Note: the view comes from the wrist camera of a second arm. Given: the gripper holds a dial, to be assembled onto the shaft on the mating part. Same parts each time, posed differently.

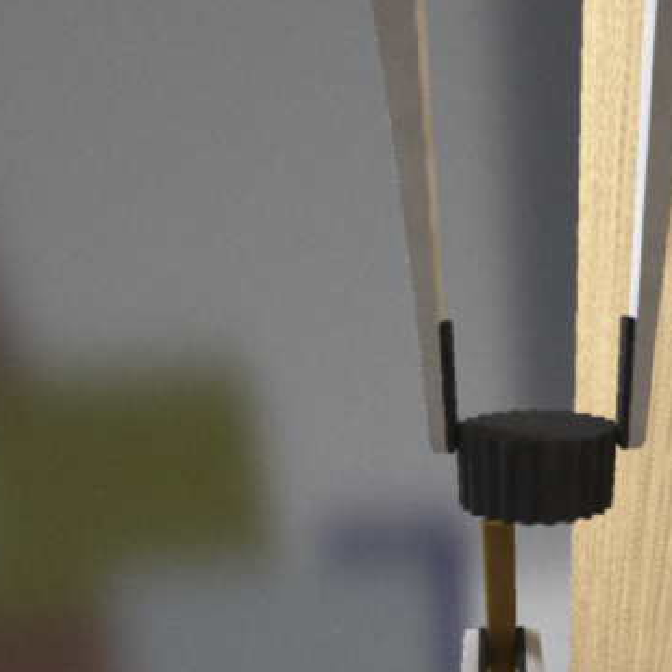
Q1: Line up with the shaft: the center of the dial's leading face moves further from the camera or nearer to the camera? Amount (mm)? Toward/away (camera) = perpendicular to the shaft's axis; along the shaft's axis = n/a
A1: 1.6 mm further
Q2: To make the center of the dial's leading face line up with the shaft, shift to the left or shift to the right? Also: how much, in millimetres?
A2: 8.5 mm left
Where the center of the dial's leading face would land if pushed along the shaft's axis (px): [536, 521]

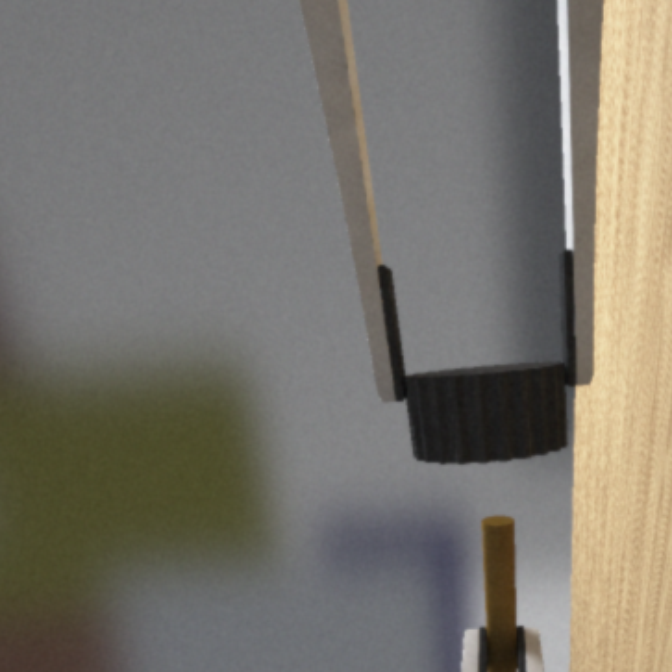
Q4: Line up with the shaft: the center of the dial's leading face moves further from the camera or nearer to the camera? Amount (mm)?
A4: 2.6 mm nearer
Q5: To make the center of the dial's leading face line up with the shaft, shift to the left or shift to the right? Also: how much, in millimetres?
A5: 1.0 mm right
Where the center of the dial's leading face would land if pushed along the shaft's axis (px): [493, 517]

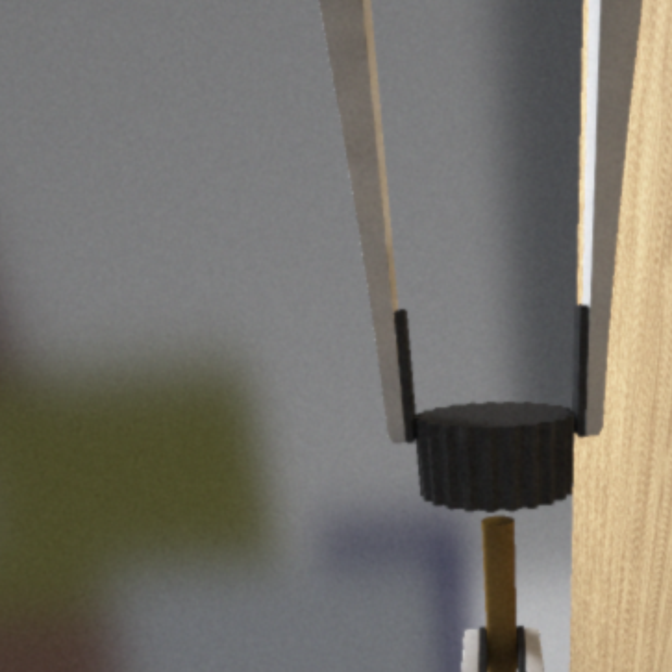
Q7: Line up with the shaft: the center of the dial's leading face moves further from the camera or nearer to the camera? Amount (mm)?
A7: 0.0 mm
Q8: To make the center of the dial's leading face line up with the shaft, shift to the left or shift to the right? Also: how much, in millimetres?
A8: 0.0 mm
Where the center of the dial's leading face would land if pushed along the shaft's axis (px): [497, 520]

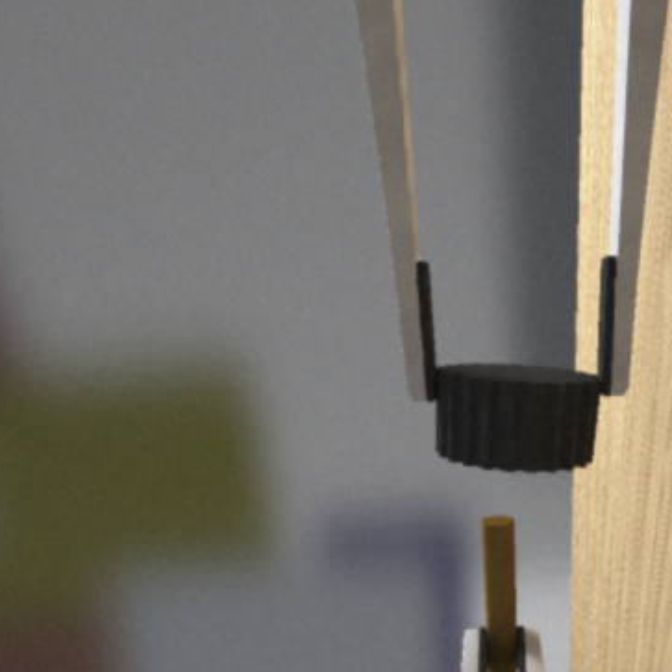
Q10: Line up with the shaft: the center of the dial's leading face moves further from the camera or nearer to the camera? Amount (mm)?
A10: 1.2 mm further
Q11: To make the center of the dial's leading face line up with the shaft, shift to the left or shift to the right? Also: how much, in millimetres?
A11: 4.0 mm left
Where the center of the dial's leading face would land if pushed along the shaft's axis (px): [516, 521]

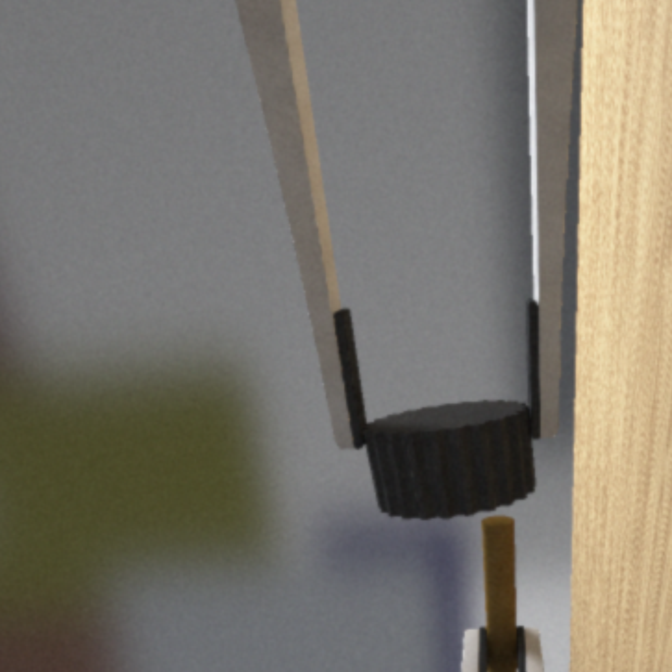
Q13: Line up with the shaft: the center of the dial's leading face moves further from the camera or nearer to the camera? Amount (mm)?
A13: 5.9 mm further
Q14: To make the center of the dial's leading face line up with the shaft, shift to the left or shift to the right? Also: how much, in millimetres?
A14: 8.5 mm right
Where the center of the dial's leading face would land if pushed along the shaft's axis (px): [459, 530]

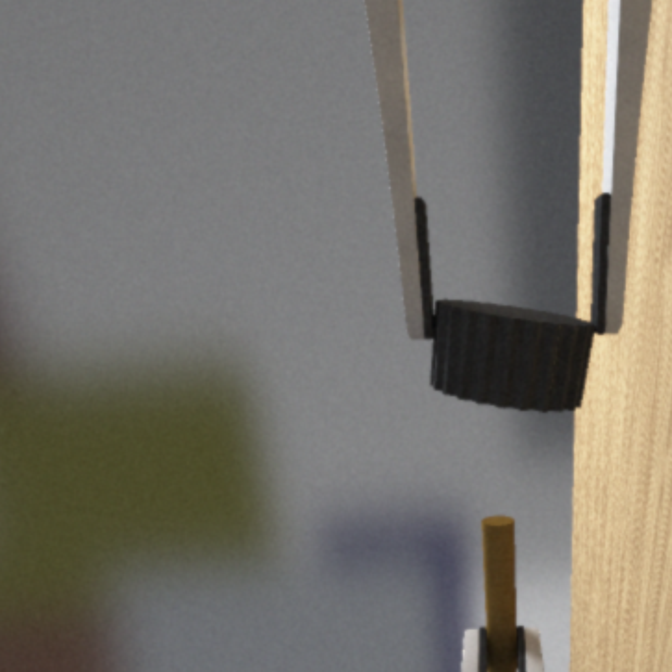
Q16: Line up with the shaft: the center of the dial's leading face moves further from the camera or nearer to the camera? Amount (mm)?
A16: 10.0 mm nearer
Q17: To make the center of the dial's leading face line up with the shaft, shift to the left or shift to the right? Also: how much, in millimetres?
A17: 2.7 mm left
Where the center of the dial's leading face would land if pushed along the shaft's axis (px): [509, 507]

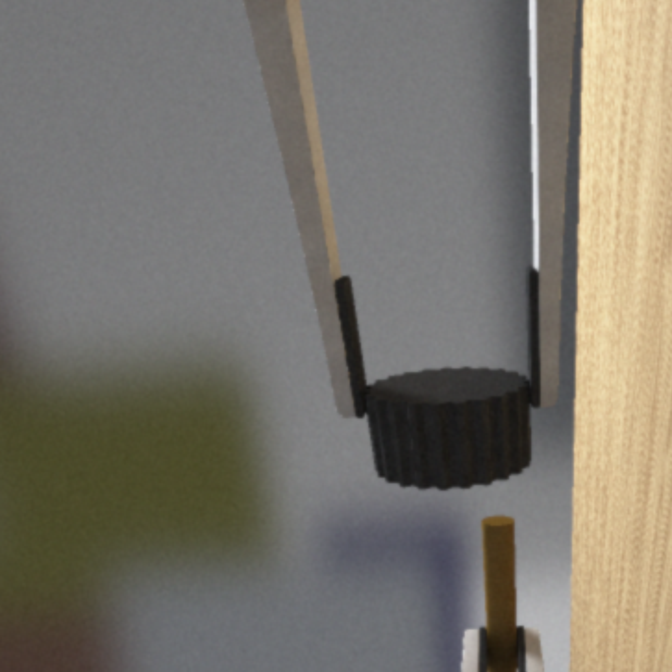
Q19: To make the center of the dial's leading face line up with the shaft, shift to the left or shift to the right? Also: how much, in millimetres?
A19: 9.1 mm right
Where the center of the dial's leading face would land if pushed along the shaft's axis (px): [457, 522]

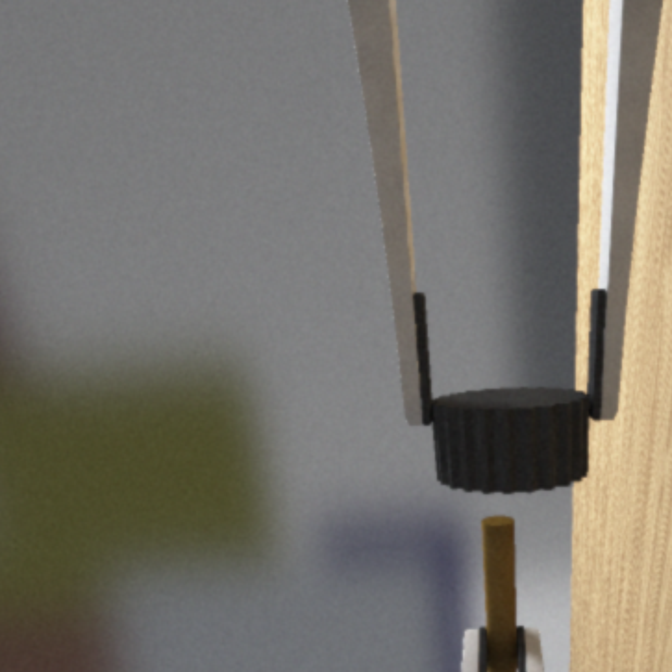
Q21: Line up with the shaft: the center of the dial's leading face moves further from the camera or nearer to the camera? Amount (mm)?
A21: 3.0 mm nearer
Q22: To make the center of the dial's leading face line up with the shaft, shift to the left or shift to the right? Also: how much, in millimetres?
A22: 3.5 mm left
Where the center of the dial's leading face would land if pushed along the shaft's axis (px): [513, 516]
